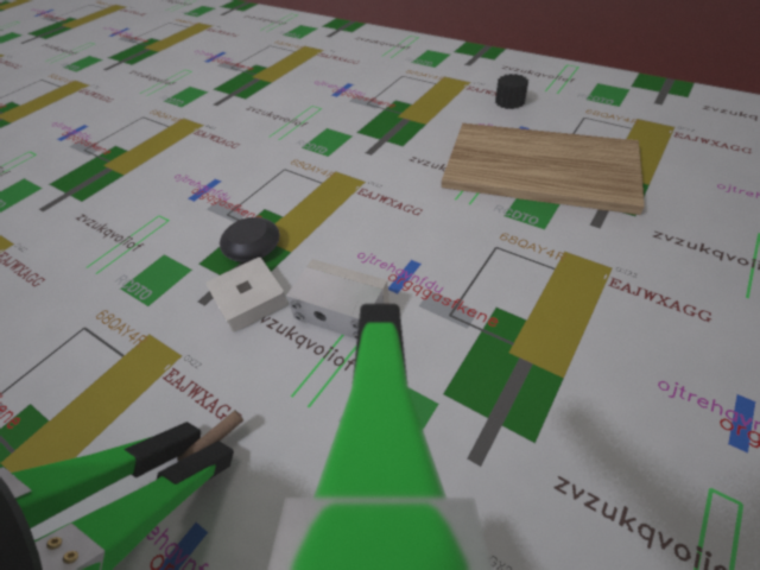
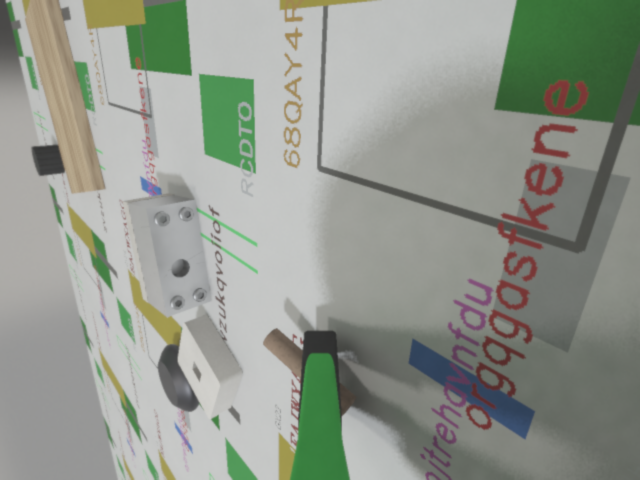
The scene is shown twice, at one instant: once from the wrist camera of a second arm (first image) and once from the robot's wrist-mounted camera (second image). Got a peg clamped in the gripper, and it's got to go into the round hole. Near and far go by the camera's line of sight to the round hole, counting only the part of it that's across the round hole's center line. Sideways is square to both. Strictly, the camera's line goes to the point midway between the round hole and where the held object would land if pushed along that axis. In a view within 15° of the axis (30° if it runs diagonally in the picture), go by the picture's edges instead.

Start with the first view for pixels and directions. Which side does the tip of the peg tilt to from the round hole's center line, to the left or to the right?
right
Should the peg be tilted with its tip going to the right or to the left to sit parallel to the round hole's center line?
left
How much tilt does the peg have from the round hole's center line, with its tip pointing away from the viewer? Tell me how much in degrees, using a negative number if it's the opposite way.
-23
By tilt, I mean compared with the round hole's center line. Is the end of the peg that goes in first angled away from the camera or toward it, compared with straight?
toward
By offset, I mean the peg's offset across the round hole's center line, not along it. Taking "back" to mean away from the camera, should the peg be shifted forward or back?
forward
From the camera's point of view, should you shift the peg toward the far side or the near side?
The near side
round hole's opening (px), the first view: [320, 316]
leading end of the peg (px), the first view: [239, 415]
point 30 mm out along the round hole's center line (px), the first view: [293, 357]
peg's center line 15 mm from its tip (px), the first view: [214, 436]
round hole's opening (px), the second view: [180, 268]
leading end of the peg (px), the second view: [270, 336]
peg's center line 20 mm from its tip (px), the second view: [315, 376]
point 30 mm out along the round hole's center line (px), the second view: [211, 284]
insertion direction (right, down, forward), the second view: [-0.66, -0.17, 0.73]
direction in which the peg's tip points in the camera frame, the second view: [-0.75, -0.53, 0.40]
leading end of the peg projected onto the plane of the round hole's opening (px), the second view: [184, 285]
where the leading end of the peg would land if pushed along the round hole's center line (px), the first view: [307, 312]
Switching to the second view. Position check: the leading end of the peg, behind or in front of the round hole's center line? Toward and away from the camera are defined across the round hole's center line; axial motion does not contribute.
behind
